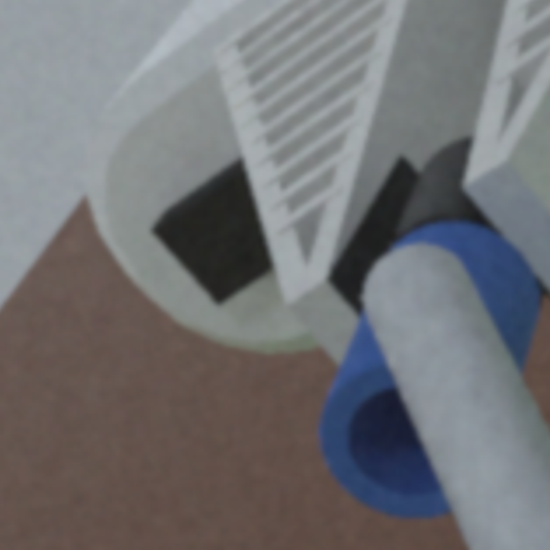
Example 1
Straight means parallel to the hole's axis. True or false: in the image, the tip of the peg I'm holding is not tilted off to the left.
False

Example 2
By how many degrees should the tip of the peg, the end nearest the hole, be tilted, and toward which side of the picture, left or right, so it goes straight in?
20.3° to the right

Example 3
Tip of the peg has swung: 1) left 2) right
1

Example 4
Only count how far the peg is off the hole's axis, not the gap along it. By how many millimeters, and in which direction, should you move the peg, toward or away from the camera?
13.3 mm away from the camera
